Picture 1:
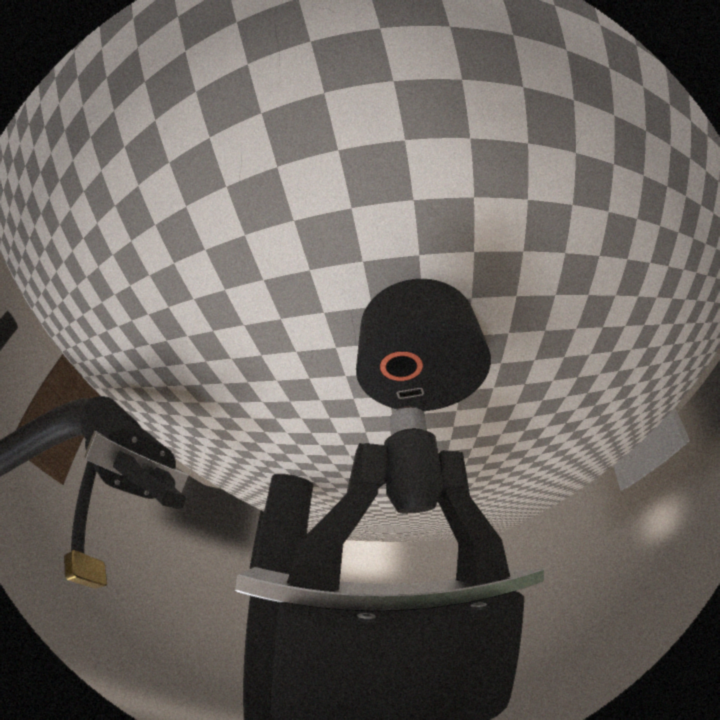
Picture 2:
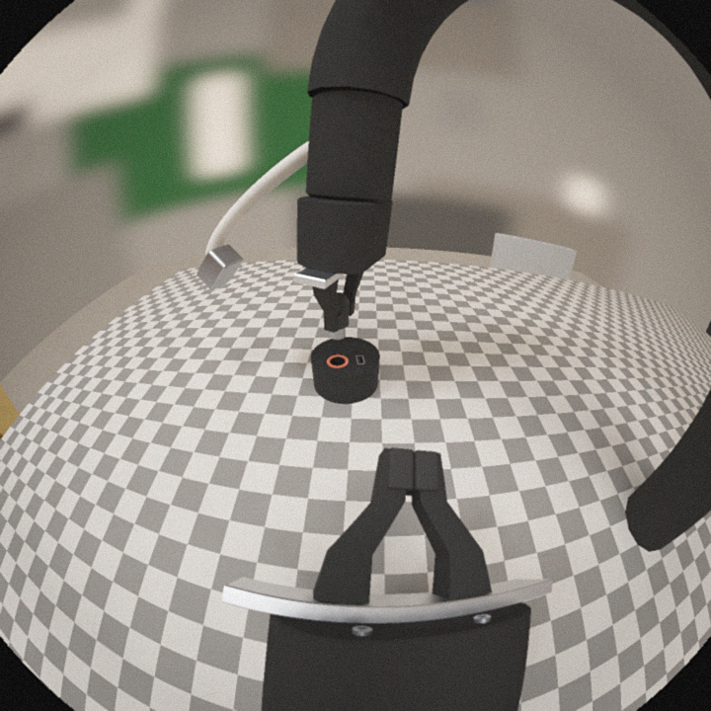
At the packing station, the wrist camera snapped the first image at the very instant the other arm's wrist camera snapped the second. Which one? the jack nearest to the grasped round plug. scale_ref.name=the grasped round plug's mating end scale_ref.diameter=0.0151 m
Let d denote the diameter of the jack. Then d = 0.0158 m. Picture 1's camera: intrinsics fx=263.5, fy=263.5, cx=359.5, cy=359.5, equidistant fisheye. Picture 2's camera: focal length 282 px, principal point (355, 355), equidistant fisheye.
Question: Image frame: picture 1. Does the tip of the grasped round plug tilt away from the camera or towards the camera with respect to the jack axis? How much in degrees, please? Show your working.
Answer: If it were straight, the grasped round plug would be seen about 58° from end-on
It's seen about 59° from end-on
Its rear end leans 59 - 58 = 1° away from the camera, so its tip points towards the camera
Answer: Towards, 1°
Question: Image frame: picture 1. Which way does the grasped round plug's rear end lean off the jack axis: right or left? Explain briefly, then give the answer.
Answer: Tip at (406, 412)
30 mm back along its center line: (413, 479)
If it were straight, that would be at (408, 479)
The difference has a component of 5.1 px right
At about 2.68 px/mm, that's 5.1 / 2.68 = 1.9 mm
Its rear end leans asin(1.9 / 30) = 4° that way, so its tip points left
Answer: Right
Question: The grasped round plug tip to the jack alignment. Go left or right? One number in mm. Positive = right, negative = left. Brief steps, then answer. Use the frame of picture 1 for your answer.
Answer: Tip at (406, 412), jack at (401, 366)
Gap along the axis ≈ 26.3 mm
Pushed straight in, it lands at (404, 367)
Its miss has a component of 3.0 px right
Scale that way ≈ 2.02 px/mm
Offset = 3.0 / 2.02 = 1.5 mm
Answer: -1.5
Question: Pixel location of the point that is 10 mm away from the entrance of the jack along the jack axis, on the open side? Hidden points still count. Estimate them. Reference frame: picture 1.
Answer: (402, 382)
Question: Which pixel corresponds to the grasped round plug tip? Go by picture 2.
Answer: (337, 337)
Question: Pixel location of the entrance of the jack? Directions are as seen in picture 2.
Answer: (337, 361)
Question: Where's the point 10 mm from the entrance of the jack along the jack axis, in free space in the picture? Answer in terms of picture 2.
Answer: (337, 352)
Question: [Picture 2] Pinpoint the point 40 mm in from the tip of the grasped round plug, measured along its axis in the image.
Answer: (337, 296)
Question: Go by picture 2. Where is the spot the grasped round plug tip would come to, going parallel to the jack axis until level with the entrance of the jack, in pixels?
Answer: (338, 360)
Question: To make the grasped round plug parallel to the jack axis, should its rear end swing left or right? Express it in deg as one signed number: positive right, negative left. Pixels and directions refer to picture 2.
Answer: -1
